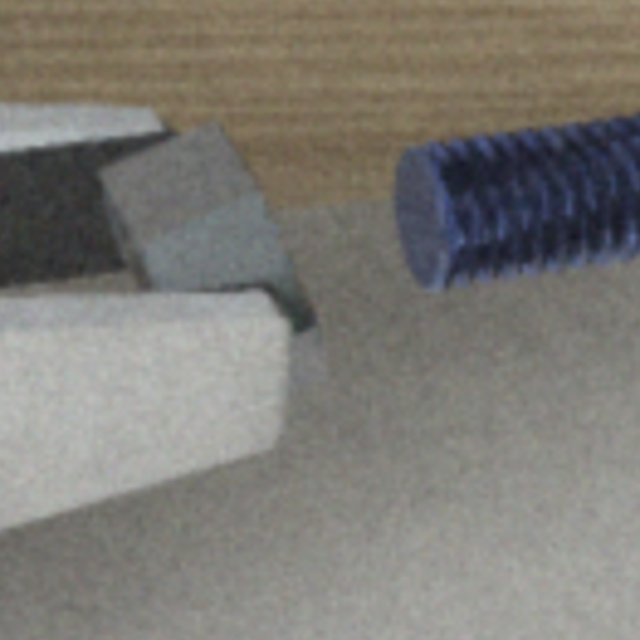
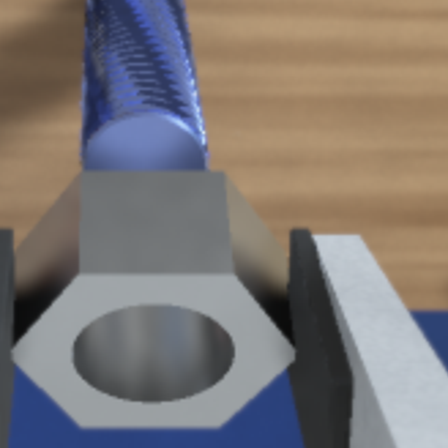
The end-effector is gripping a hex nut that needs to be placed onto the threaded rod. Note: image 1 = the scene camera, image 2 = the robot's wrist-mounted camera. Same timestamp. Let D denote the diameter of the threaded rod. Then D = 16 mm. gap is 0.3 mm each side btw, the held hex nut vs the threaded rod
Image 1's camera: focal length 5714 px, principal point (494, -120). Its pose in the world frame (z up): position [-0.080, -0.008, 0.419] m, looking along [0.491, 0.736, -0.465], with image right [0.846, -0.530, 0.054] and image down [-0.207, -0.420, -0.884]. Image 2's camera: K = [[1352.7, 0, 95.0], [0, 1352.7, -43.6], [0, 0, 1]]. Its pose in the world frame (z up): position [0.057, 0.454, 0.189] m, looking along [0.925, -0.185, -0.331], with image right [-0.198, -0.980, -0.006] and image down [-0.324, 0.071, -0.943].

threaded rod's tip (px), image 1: (417, 218)
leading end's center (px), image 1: (274, 249)
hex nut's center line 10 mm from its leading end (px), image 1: (185, 288)
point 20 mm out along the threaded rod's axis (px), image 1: (234, 245)
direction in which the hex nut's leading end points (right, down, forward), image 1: [0.90, -0.40, 0.16]
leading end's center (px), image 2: (149, 249)
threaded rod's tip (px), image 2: (145, 171)
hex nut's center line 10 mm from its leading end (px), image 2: (152, 325)
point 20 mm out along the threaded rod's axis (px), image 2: (150, 261)
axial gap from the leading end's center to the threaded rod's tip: 1.6 cm
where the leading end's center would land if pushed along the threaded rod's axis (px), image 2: (145, 179)
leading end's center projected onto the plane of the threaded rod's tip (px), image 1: (416, 228)

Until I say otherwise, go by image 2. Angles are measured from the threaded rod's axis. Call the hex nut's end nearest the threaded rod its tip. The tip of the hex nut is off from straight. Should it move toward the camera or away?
away

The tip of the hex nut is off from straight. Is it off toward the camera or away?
toward

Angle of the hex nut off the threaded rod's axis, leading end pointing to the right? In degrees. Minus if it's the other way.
+1

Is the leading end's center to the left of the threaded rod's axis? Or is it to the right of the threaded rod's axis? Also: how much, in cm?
0.0 cm

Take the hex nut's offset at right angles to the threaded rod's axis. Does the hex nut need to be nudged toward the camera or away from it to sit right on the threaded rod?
Toward it

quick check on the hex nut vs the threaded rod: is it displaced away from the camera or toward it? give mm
away from the camera, 1 mm
